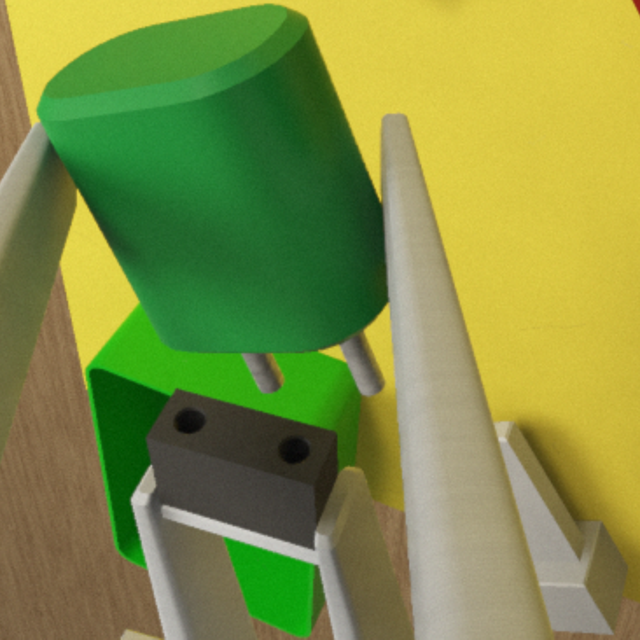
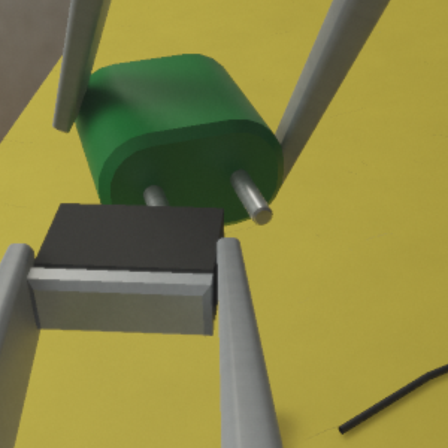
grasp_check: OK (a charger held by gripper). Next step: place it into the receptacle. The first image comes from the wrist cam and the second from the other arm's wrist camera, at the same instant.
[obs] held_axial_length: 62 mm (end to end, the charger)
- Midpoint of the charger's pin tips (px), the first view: (322, 387)
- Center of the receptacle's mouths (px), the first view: (241, 434)
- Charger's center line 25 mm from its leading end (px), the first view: (265, 266)
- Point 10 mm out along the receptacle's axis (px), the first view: (236, 395)
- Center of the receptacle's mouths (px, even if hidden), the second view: (144, 230)
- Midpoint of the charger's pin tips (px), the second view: (217, 226)
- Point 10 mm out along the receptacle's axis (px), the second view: (152, 201)
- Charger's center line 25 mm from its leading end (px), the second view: (188, 169)
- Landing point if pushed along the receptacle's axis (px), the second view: (212, 256)
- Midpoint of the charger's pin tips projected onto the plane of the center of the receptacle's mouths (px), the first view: (324, 427)
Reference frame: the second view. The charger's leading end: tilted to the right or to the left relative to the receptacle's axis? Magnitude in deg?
19° right
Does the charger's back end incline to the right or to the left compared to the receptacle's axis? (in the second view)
Left
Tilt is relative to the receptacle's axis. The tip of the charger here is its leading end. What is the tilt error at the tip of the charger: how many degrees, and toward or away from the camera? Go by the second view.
8° toward the camera
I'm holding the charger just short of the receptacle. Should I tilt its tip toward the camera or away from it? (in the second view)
Away from the camera.
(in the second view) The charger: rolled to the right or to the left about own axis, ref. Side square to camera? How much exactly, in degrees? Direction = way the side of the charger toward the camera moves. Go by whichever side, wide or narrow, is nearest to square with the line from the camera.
20° right
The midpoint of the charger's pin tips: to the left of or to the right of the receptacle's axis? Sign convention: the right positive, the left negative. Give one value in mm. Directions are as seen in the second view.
+13.5
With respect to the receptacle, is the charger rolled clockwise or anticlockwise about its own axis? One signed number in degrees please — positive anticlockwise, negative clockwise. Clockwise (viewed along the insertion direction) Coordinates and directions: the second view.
-2
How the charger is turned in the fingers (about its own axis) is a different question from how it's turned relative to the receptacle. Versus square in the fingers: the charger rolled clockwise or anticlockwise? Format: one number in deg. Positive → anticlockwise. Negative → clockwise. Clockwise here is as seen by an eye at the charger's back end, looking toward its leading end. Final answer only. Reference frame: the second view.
-24
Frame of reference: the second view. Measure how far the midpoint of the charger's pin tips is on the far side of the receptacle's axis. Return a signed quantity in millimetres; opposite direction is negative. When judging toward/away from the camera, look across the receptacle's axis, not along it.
+2.4
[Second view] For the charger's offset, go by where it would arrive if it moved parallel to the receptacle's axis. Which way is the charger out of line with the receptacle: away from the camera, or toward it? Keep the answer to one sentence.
It is out of line away from the camera.
